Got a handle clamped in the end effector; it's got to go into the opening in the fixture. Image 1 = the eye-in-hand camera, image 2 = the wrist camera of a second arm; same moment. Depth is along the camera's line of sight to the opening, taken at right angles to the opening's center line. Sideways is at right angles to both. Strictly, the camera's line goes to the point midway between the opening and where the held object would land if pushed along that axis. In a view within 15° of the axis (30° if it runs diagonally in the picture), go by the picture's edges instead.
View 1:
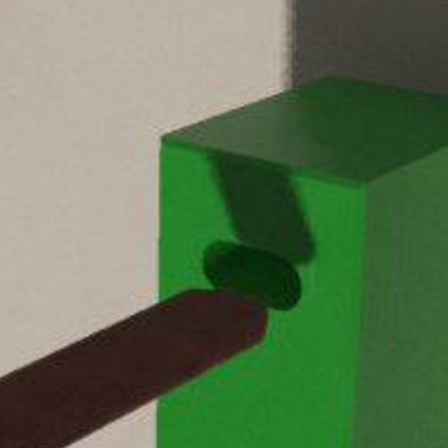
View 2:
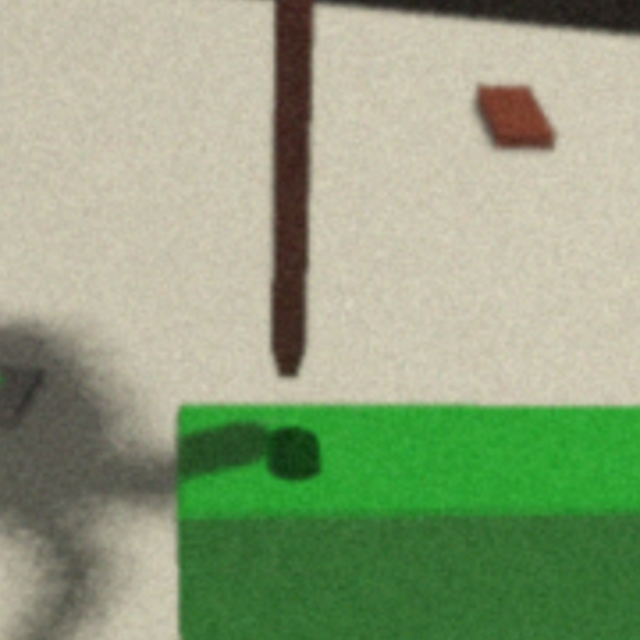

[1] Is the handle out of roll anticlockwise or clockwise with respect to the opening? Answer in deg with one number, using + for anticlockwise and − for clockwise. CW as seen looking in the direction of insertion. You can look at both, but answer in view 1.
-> -2
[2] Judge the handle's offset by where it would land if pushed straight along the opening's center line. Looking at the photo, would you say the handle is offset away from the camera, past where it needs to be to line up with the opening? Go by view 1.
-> No
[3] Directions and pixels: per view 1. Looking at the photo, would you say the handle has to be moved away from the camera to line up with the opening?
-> Yes
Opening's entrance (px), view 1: (250, 275)
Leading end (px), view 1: (242, 305)
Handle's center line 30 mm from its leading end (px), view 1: (68, 393)
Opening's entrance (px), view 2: (292, 453)
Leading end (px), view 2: (287, 367)
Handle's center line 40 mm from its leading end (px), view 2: (293, 43)
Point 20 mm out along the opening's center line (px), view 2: (295, 306)
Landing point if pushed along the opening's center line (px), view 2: (286, 433)
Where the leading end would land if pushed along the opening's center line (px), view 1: (289, 282)
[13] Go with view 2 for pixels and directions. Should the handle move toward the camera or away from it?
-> toward
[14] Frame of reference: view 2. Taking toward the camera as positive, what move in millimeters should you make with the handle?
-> 5.3 mm
